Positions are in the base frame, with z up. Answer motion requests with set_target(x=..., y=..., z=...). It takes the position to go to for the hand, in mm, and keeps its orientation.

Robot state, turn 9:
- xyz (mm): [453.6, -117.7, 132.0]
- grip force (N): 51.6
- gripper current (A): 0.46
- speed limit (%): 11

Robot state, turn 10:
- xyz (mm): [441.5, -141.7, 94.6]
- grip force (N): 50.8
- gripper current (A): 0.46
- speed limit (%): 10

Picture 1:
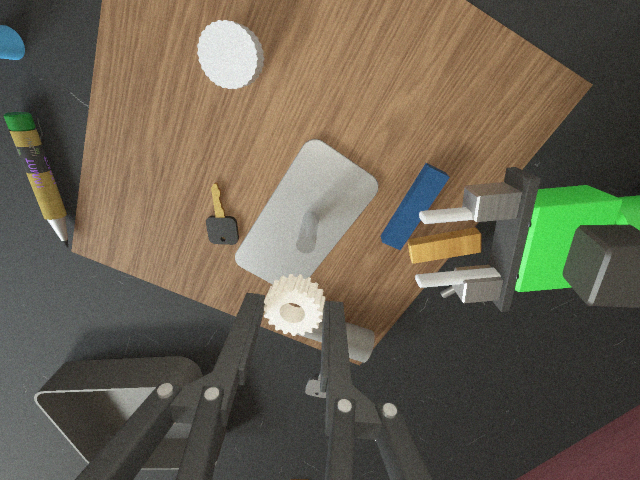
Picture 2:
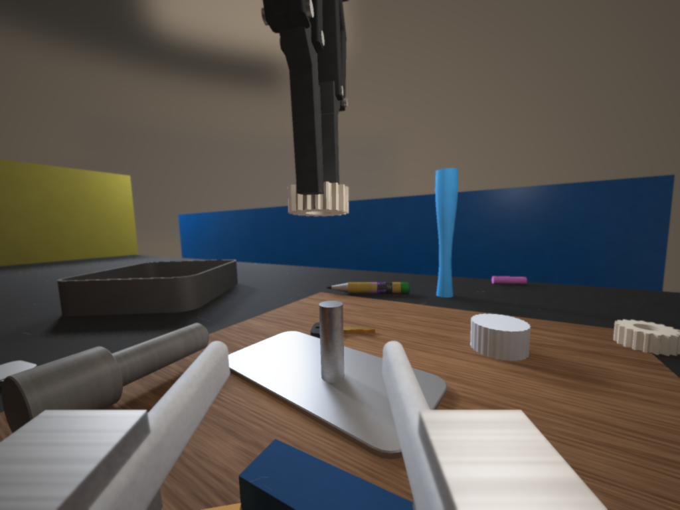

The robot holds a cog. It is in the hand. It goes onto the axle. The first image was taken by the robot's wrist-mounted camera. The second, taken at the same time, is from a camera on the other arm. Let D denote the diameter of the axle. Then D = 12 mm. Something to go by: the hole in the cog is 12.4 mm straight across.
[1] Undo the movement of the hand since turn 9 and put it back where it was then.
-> set_target(x=453.6, y=-117.7, z=132.0)

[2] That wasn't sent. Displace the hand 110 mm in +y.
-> set_target(x=441.5, y=-31.7, z=94.6)
